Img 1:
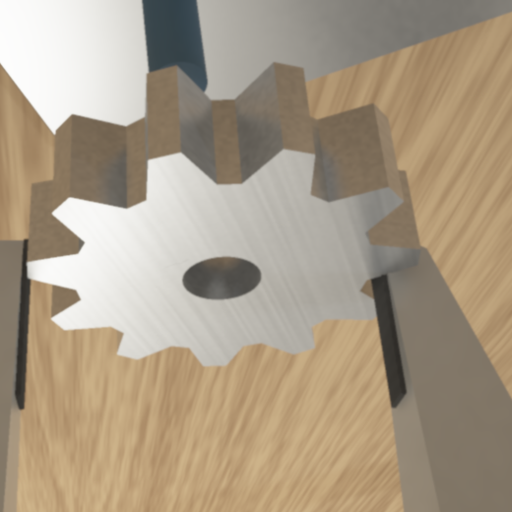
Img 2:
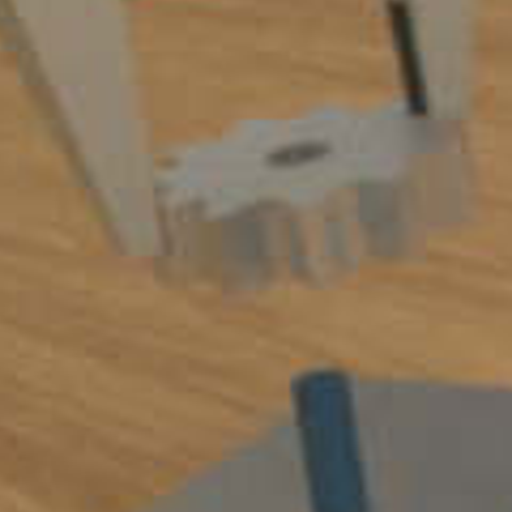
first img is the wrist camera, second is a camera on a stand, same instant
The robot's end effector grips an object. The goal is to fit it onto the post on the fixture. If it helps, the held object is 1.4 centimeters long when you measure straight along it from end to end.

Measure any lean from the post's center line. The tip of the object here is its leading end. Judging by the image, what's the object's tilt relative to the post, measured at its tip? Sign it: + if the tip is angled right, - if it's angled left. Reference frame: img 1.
3°
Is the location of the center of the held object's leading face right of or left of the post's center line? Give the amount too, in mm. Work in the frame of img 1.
Right, 4 mm
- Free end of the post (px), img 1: (178, 84)
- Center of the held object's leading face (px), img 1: (216, 202)
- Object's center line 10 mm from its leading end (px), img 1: (220, 256)
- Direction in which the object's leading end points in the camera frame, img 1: [-0.02, -0.90, 0.44]
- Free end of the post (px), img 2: (319, 379)
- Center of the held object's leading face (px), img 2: (314, 232)
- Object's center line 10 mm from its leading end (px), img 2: (302, 177)
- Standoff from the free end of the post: 25 mm
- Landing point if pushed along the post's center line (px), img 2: (337, 372)
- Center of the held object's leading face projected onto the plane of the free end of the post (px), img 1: (201, 83)
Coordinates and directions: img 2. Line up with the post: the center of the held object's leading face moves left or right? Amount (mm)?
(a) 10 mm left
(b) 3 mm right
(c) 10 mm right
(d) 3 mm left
d
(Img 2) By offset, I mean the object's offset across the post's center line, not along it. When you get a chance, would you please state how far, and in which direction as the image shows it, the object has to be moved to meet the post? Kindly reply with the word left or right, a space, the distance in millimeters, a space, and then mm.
left 3 mm
